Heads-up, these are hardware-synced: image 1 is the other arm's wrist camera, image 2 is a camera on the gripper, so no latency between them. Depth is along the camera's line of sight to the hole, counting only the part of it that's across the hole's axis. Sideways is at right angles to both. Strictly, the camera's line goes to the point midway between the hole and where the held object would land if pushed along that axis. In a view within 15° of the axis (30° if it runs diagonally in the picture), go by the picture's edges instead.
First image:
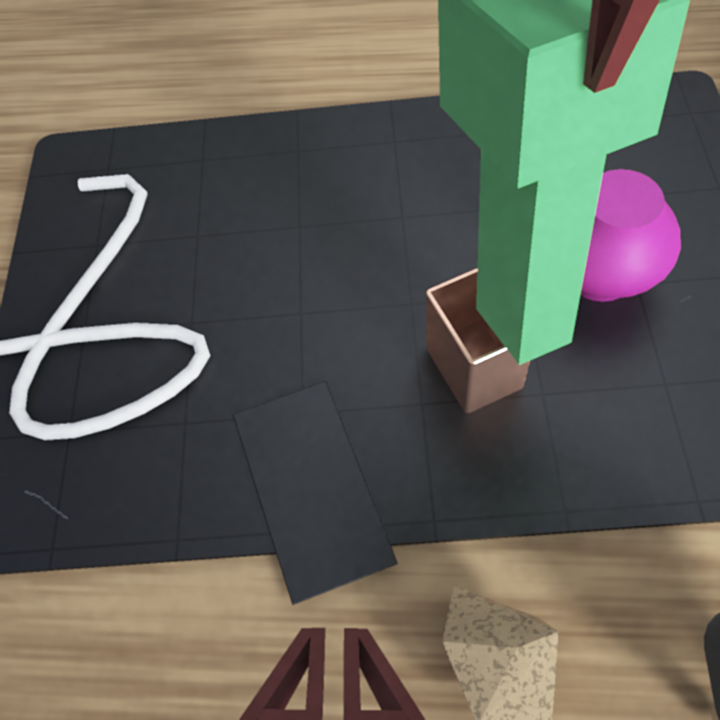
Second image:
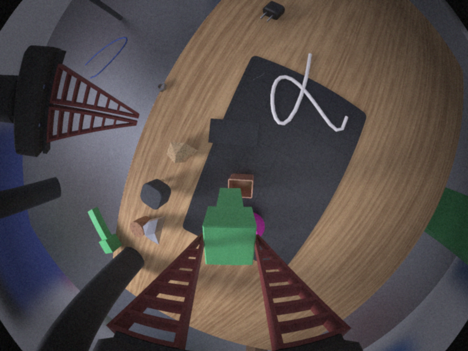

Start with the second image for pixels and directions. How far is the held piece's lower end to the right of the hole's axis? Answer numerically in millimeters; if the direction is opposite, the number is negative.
-9.6
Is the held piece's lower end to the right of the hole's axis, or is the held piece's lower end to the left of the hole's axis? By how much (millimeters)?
Left, 9.6 mm
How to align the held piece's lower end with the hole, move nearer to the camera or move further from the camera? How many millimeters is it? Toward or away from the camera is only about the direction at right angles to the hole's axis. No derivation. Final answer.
Nearer, 12.6 mm
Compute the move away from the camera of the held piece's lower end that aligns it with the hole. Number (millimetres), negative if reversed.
-12.6
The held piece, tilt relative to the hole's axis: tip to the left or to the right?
Left
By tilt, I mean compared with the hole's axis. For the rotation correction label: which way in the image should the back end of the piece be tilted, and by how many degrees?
Left, 9°
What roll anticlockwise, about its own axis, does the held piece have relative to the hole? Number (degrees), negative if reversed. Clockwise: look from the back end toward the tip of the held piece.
0
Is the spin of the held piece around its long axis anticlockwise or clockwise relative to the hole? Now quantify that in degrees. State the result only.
0°
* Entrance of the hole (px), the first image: (480, 311)
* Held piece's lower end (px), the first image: (522, 325)
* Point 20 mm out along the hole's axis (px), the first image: (483, 278)
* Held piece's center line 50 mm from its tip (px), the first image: (534, 213)
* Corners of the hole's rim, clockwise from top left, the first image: (429, 291), (487, 266), (532, 332), (472, 360)
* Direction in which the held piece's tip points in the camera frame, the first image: [0.10, 0.62, 0.78]
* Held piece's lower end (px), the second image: (230, 194)
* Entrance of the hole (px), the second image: (240, 188)
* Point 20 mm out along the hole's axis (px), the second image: (238, 193)
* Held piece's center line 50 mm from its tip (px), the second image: (229, 210)
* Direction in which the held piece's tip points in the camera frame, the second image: [-0.02, -0.25, 0.97]
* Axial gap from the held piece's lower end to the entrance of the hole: 4.0 mm
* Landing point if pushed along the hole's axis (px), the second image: (230, 194)
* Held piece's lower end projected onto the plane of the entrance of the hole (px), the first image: (521, 331)
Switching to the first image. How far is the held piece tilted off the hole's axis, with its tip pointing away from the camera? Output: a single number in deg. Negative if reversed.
-8
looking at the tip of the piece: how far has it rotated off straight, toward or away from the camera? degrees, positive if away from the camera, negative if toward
-8°
